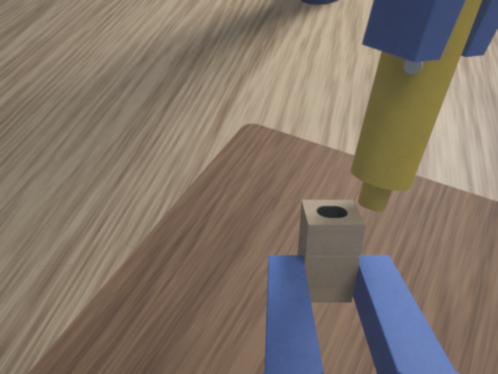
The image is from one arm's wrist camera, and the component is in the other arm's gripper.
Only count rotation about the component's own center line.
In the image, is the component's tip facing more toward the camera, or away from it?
away

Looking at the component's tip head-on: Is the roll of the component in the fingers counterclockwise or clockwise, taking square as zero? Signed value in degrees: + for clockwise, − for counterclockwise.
22
